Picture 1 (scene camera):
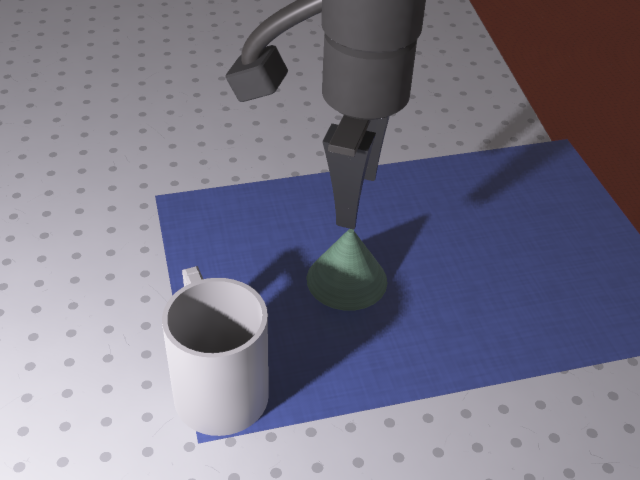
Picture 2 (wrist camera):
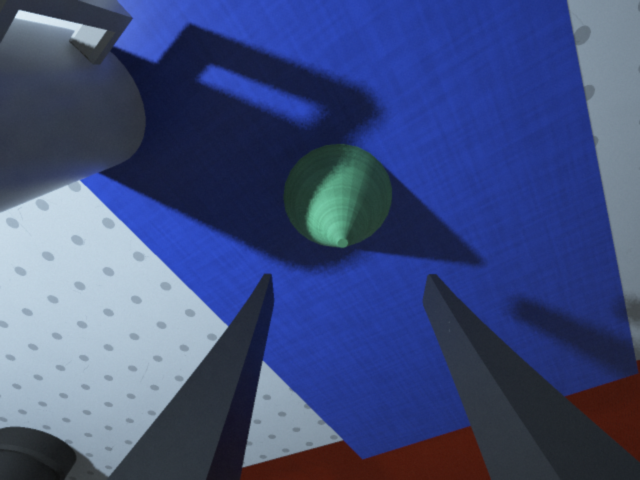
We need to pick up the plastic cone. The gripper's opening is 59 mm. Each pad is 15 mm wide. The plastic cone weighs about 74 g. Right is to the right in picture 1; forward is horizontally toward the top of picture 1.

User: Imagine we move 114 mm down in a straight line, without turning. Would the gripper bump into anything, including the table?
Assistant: Yes
